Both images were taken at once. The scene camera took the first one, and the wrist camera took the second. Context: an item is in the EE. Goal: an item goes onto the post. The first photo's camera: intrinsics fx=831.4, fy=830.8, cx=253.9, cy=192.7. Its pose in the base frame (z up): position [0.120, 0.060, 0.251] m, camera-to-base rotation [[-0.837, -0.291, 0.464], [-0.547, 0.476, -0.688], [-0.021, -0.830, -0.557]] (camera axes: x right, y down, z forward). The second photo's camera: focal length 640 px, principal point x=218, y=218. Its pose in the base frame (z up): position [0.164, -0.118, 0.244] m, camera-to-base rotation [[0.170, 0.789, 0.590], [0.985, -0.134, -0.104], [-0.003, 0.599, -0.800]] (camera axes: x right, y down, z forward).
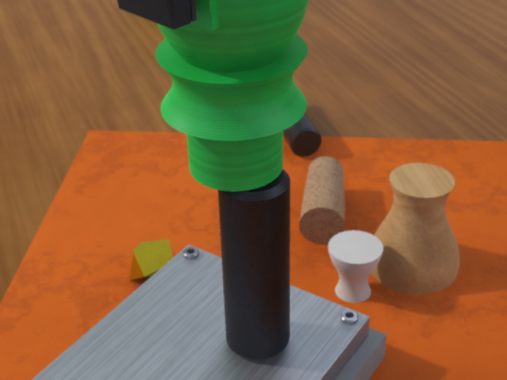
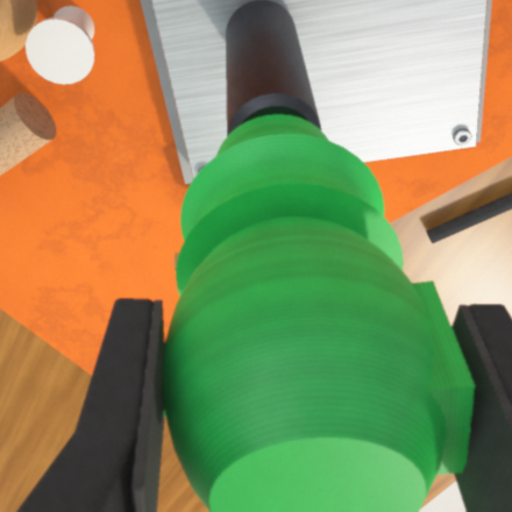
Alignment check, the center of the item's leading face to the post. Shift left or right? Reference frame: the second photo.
right
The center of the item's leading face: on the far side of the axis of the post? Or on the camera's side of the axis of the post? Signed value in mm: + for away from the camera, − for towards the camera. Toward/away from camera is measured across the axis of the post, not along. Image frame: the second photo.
+7.1
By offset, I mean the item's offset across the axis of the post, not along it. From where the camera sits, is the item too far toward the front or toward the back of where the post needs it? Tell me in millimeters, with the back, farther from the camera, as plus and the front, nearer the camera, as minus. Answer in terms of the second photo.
+7.1 mm
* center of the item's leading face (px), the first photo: x=236, y=166
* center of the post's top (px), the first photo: x=253, y=175
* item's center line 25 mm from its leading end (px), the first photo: x=233, y=94
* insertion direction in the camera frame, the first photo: [0.02, 0.83, 0.56]
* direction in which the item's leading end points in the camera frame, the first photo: [0.02, 0.83, 0.56]
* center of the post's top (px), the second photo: x=274, y=141
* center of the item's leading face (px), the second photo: x=274, y=168
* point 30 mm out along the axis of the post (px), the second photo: x=285, y=217
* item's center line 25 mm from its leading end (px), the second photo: x=282, y=232
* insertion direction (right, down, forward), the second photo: [0.00, -0.60, 0.80]
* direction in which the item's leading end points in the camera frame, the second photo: [0.00, -0.60, 0.80]
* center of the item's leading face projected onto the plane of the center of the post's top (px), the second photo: x=274, y=167
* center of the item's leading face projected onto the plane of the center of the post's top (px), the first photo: x=236, y=167
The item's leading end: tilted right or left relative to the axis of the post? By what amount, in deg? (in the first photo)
0°
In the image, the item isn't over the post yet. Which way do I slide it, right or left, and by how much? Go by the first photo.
Right, 5.3 mm
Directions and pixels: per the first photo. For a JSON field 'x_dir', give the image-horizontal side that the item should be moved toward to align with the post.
right
